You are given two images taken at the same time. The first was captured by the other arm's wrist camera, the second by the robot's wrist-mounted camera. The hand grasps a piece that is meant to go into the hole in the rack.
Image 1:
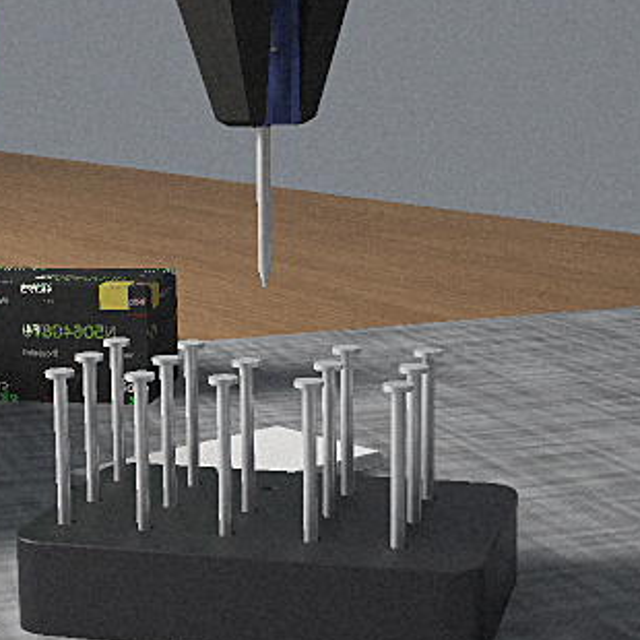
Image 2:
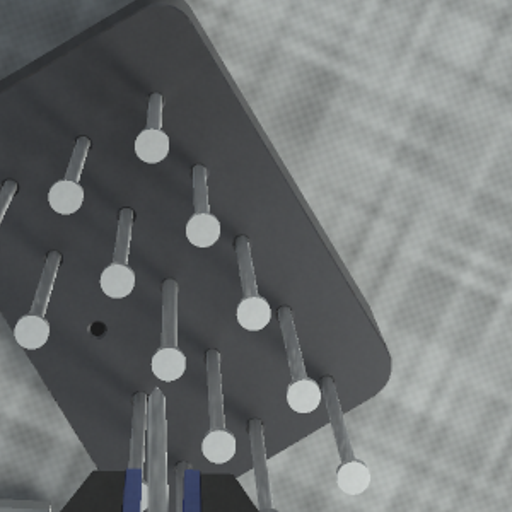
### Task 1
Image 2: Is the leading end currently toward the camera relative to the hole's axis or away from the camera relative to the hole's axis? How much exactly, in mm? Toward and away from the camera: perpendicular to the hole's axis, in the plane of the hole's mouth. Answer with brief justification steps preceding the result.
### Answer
Image 2: leading end at x=156, y=387, hole at x=97, y=330
Image 1: leading end at x=265, y=287, hole at x=269, y=488
Let g be the gap along the axis, d the offset away from image 2's camera, and s the offset to the right in image 2
s ≈ 10.6 mm
In image 2 it looks 6.4 mm out along the axis: 0.43 g + 0.9 d - 0.05 s = 6.4
In image 1 it looks 37.0 mm out along the axis: 0.96 g + 0.21 d - 0.17 s = 37.0
Solving: g = 43.3 mm, d = -13.0 mm
Final answer: toward, 13.0 mm
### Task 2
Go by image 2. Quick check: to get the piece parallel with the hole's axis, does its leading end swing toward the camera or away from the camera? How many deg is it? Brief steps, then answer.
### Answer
If it were straight, the piece would be seen about 28° from end-on
It's seen about 26° from end-on
Its back end leans 28 - 26 = 2° toward the camera, so its leading end points away from the camera
Final answer: toward, 2°
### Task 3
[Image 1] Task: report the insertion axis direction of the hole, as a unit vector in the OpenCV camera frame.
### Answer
[0.03, 0.98, 0.19]
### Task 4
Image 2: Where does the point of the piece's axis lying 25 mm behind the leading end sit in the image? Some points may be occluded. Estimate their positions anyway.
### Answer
x=157, y=488
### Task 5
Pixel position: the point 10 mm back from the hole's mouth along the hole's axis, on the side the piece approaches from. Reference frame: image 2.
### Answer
x=92, y=356
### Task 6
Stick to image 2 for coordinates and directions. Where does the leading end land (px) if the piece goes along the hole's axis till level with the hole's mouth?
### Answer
x=161, y=267
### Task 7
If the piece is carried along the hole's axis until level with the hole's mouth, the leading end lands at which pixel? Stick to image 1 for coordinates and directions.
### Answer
x=268, y=511
